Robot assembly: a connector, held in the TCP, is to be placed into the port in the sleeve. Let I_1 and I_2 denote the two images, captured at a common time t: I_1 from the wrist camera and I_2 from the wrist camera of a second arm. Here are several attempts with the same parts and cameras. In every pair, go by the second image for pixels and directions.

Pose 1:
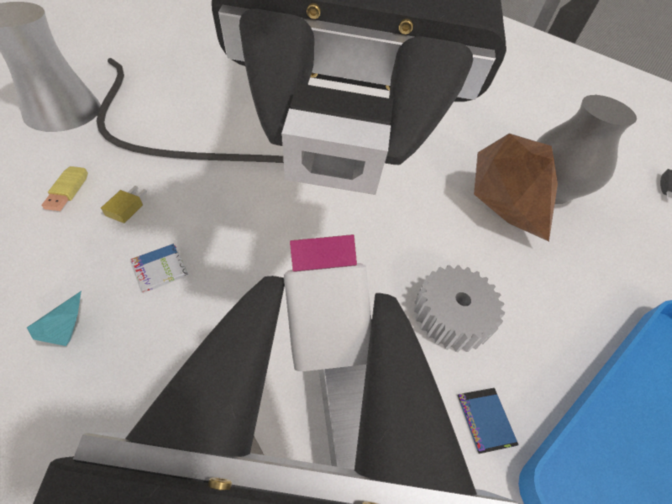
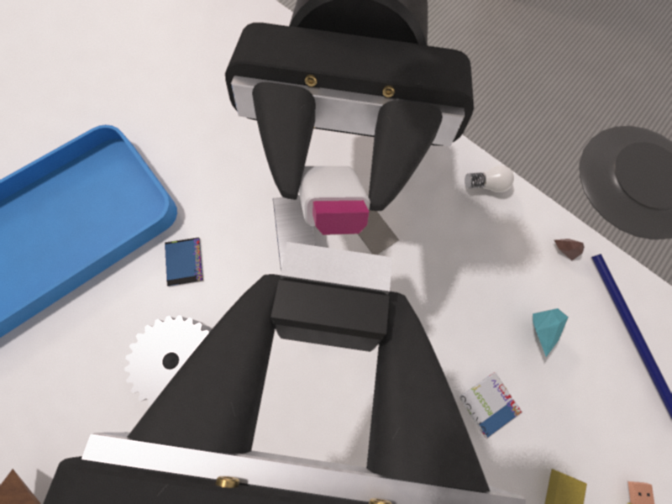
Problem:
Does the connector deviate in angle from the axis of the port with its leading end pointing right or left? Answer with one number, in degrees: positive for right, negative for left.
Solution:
15
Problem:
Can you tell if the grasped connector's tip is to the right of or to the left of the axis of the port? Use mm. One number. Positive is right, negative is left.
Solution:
-0.5
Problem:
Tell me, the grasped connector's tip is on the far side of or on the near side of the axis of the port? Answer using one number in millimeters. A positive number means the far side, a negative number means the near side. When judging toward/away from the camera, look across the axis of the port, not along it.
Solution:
10.0

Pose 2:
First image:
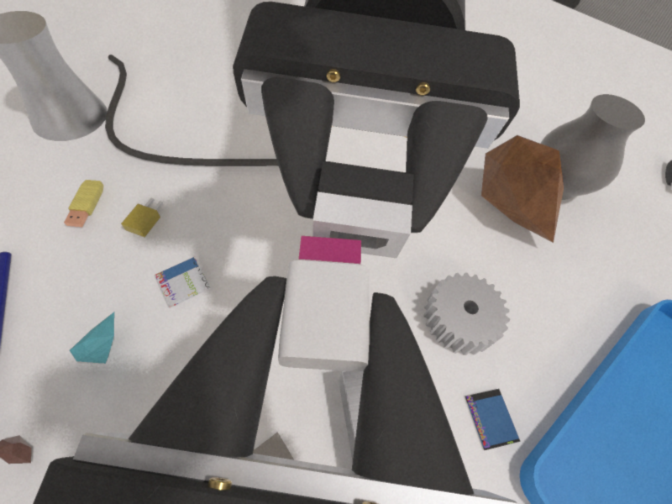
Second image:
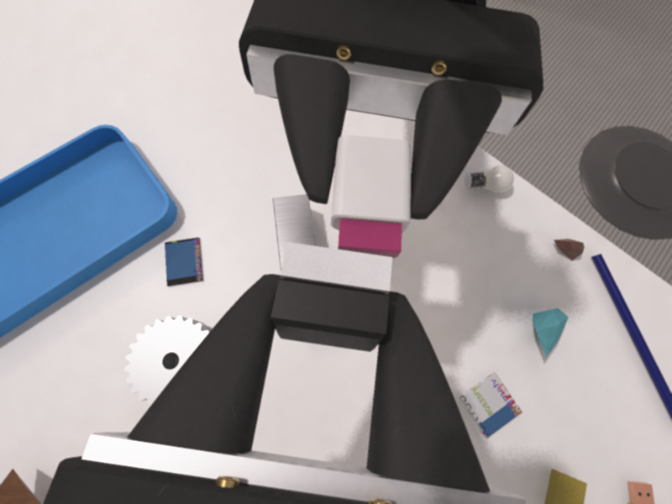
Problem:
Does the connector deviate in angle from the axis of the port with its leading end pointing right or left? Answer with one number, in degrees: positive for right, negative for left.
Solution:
4
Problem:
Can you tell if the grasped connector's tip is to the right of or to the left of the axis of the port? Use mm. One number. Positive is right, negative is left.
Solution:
9.2
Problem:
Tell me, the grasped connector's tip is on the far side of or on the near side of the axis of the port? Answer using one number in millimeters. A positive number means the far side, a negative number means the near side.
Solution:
-1.7

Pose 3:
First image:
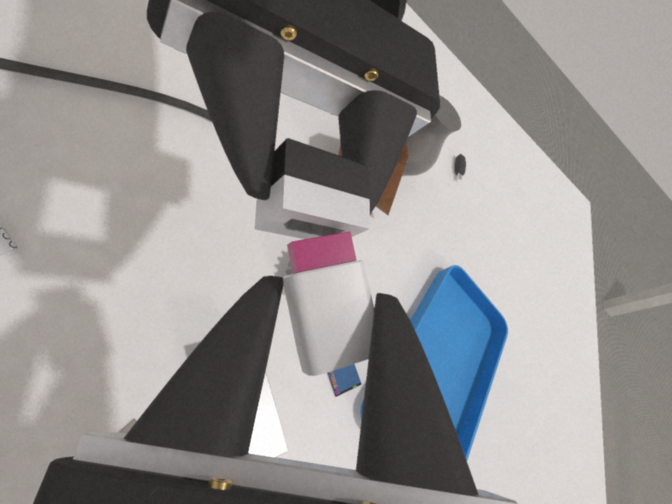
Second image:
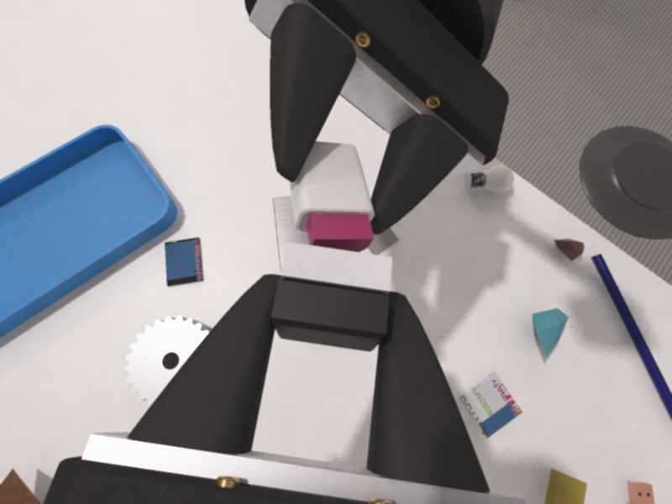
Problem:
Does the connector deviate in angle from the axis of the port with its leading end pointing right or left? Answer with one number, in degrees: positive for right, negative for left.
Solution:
17
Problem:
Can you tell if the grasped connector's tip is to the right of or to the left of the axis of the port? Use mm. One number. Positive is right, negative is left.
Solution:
0.2
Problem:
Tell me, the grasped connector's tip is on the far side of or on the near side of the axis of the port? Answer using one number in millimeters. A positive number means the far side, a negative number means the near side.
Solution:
-3.5
